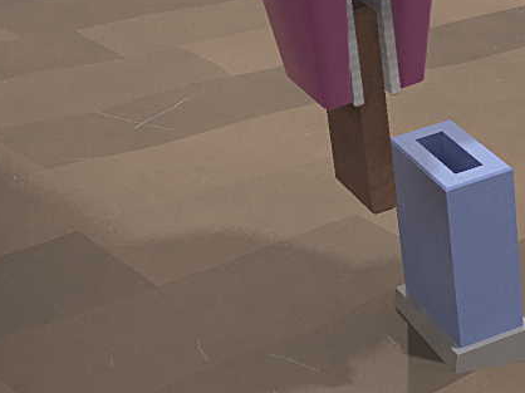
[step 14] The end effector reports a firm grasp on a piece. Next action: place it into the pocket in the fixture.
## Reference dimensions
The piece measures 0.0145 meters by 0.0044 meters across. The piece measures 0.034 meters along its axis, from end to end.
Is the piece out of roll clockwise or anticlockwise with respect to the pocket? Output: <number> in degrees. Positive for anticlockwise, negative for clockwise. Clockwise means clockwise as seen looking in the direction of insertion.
1

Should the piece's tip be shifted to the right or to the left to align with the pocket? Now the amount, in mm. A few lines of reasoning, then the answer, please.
Tip at (366, 195), pocket at (448, 152)
Gap along the axis ≈ 2.9 mm
Pushed straight in, it lands at (368, 210)
Its miss has a component of 85.9 px to the left
Scale that way ≈ 5.92 px/mm
Offset = 85.9 / 5.92 = 14.5 mm
Answer: Right, 14.5 mm

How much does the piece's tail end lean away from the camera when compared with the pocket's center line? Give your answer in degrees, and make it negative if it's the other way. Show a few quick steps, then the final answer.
Tip at (366, 195)
10 mm back along its center line: (359, 140)
If it were straight, that would be at (359, 141)
The difference has a component of 0.3 px further from the camera
At about 2.87 px/mm, that's 0.3 / 2.87 = 0.1 mm
Its tail end leans asin(0.1 / 10) = 1° that way, so its tip points nearer to the camera
Answer: 1

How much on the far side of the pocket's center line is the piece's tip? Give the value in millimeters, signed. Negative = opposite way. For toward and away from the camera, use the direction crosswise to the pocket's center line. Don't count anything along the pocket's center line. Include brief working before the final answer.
Tip at (366, 195), pocket at (448, 152)
Gap along the axis ≈ 2.9 mm
Pushed straight in, it lands at (368, 210)
Its miss has a component of 49.5 px nearer to the camera
Scale that way ≈ 2.86 px/mm
Offset = 49.5 / 2.86 = 17.3 mm
Answer: -17.3
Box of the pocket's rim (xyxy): [414, 131, 483, 174]
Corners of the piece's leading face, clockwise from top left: (342, 182), (357, 177), (391, 209), (375, 214)
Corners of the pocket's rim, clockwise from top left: (414, 139), (442, 131), (483, 165), (455, 174)
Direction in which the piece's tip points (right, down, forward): [0.11, 0.87, 0.48]
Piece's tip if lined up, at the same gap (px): (447, 137)
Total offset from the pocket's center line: 22.6 mm
